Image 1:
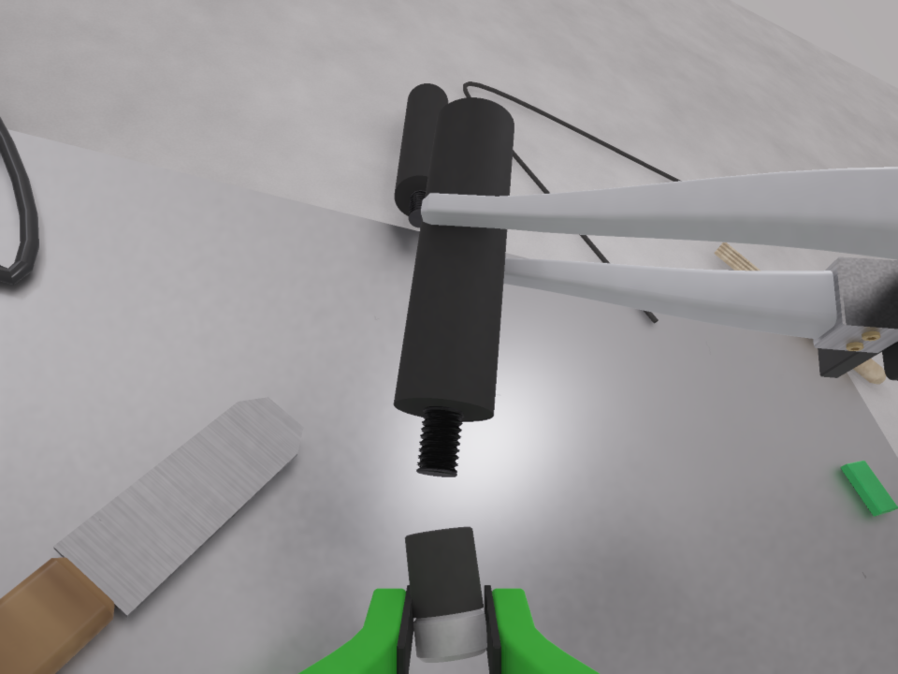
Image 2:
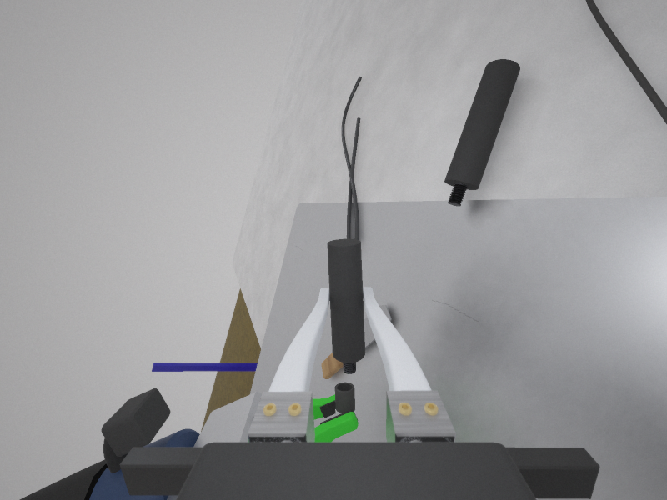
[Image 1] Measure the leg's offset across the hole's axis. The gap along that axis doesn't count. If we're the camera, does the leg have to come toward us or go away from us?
toward us
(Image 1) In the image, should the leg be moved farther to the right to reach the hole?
No
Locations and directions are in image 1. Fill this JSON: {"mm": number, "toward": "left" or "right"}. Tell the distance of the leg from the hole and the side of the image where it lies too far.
{"mm": 1.1, "toward": "right"}
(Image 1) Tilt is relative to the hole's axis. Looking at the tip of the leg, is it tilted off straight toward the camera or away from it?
Away
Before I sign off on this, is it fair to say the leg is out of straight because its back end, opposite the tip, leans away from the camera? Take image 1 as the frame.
No
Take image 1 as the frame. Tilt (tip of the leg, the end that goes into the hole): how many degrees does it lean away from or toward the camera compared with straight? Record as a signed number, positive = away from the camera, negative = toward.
2°
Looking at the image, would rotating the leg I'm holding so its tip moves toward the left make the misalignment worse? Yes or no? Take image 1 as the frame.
Yes
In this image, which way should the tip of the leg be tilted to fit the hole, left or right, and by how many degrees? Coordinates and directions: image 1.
Right, 14 degrees
